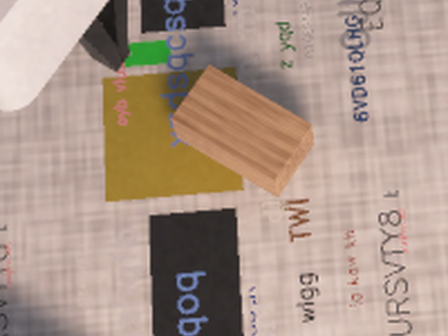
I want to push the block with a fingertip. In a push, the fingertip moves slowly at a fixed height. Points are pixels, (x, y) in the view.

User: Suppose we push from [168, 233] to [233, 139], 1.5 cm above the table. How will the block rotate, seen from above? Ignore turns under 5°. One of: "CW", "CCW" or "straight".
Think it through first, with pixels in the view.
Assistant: In the view, it goes mostly up.
The center of mass is at [243, 131]. Projected to the push's height, it's at [242, 127].
The push's line passes through the center of mass.
Pushing up, through the center of mass, slides it with almost no turn.
Answer: straight
